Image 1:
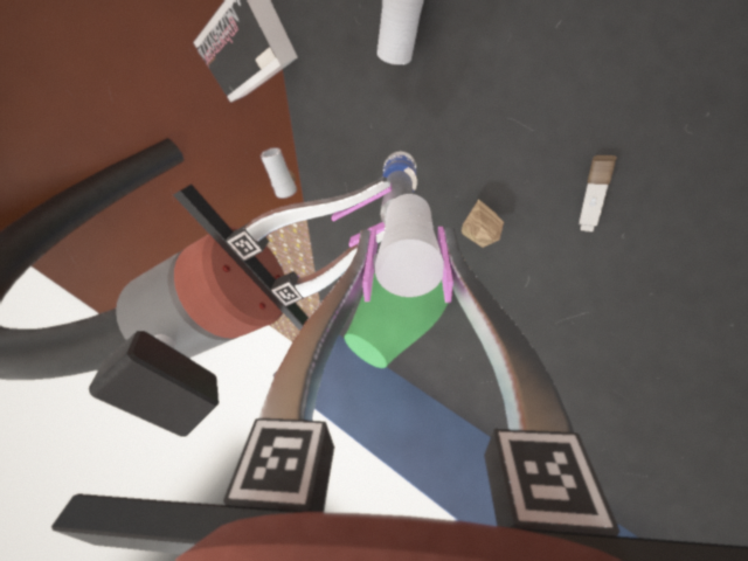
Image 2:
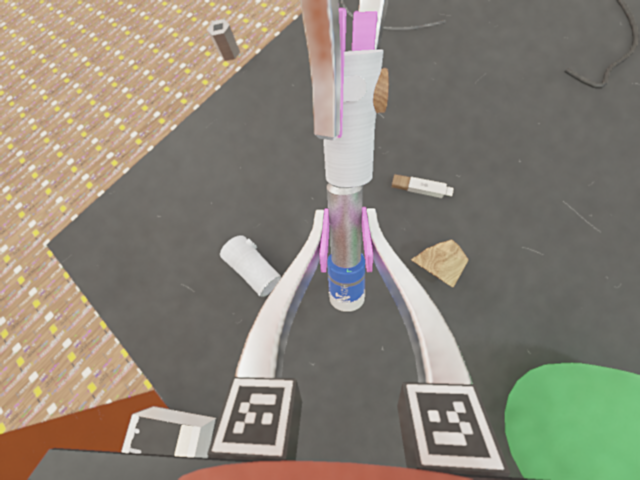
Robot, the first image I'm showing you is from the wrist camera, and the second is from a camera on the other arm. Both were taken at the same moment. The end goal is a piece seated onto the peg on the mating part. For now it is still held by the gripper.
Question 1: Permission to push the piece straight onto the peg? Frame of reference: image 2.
No. Shift the piece 2 mm left and 5 mm closer to the camera. Then push it straight on.
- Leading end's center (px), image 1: [408, 215]
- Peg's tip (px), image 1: [397, 215]
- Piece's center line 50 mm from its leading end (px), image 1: [409, 268]
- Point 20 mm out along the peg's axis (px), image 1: [396, 233]
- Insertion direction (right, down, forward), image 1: [0.08, -0.59, 0.80]
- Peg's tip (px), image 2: [344, 182]
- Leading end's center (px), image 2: [348, 177]
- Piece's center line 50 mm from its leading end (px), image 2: [347, 57]
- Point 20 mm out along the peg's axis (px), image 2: [343, 140]
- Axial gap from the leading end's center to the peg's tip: 0 mm
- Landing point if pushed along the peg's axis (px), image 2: [348, 177]
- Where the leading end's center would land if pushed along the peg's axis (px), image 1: [408, 215]
